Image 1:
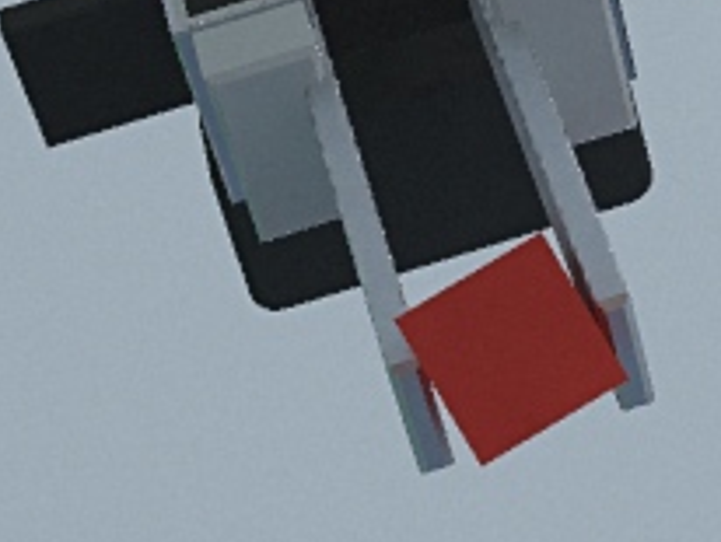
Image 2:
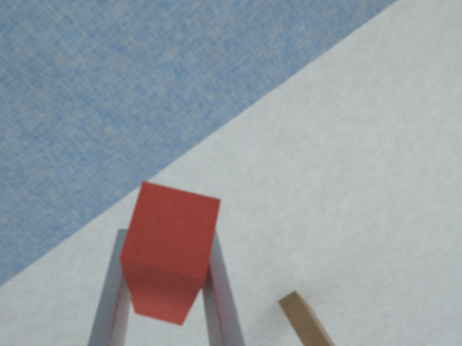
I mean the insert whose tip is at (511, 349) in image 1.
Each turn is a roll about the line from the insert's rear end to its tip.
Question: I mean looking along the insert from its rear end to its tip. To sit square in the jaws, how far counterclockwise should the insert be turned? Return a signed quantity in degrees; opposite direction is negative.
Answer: 13

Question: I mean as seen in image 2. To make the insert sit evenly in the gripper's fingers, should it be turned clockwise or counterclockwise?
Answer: counterclockwise
